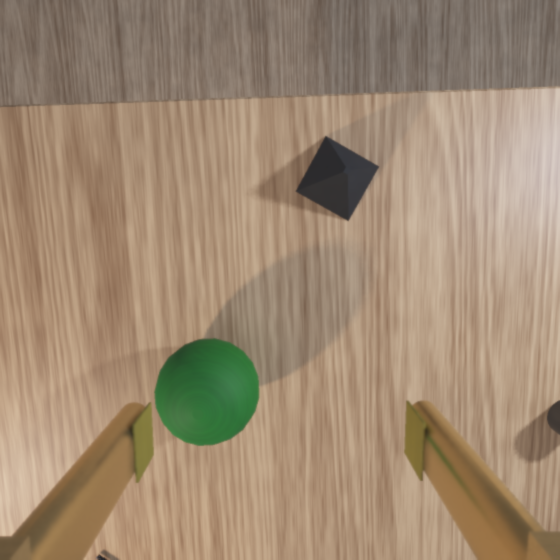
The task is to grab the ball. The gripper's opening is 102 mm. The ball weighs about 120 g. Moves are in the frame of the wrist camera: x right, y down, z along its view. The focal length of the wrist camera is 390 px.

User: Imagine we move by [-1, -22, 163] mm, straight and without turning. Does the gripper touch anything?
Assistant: Yes.
